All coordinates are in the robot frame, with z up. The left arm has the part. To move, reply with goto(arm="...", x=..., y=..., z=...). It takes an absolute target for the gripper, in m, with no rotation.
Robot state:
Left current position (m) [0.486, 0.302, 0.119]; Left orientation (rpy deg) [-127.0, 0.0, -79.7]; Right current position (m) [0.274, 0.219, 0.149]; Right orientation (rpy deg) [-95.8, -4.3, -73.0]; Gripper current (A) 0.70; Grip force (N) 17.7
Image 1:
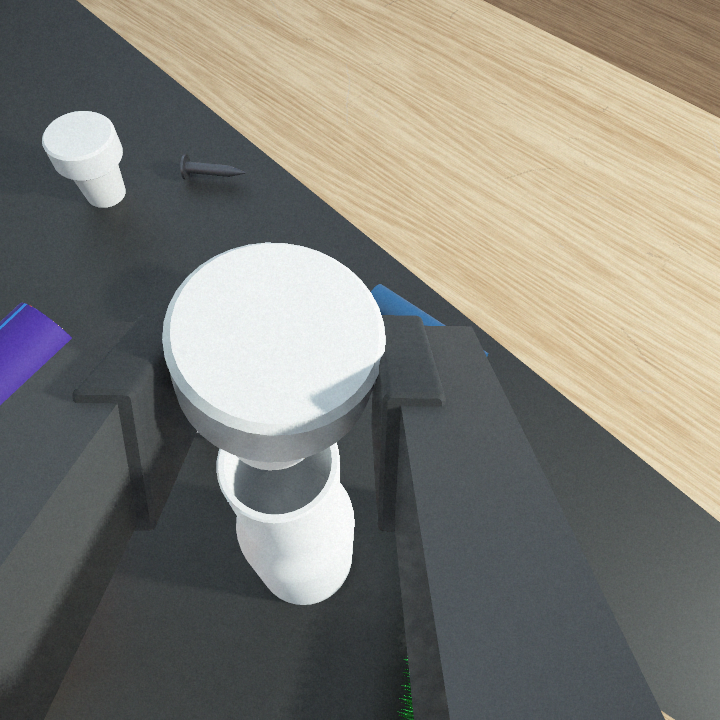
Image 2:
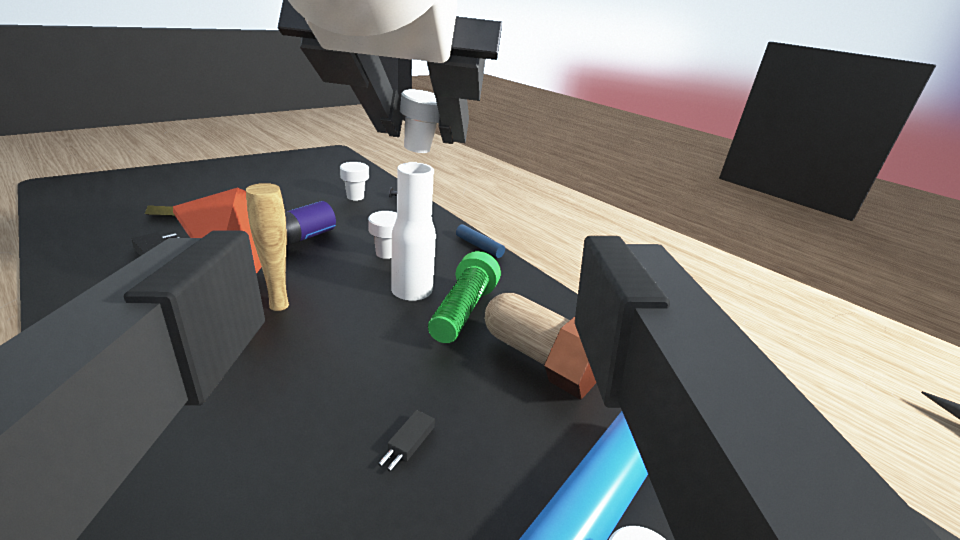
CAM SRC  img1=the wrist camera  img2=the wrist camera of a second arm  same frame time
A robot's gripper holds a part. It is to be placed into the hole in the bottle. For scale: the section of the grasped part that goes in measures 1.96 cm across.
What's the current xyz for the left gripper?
[0.486, 0.302, 0.119]
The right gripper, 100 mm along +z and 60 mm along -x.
goto(arm="right", x=0.214, y=0.219, z=0.249)
